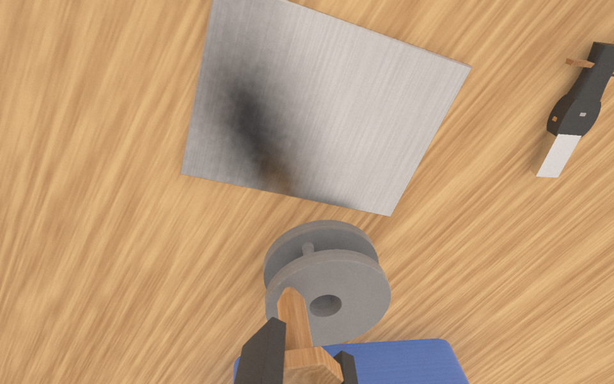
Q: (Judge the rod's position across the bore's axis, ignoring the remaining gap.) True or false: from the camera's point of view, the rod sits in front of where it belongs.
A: True
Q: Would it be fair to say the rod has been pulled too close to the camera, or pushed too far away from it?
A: pulled
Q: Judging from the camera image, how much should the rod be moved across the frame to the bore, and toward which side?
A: 14 mm toward the right
